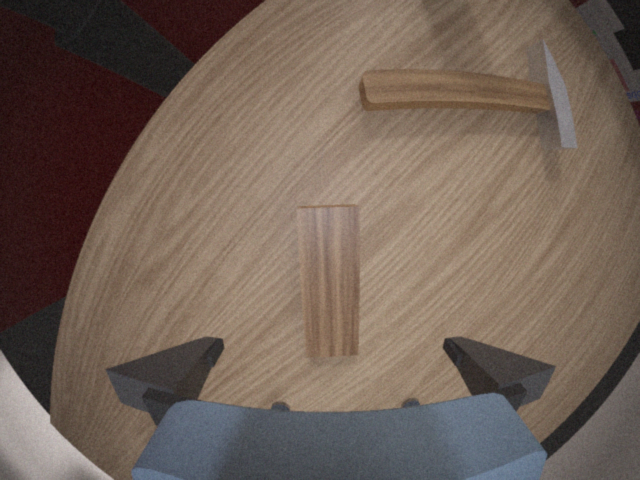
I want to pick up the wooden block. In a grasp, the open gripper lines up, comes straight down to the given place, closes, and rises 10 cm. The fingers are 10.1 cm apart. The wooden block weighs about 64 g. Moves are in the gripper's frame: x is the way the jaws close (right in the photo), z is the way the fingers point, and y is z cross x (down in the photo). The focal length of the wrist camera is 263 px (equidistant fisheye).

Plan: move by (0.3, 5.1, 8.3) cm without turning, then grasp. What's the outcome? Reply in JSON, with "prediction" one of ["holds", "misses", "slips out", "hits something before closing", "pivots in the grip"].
{"prediction": "holds"}
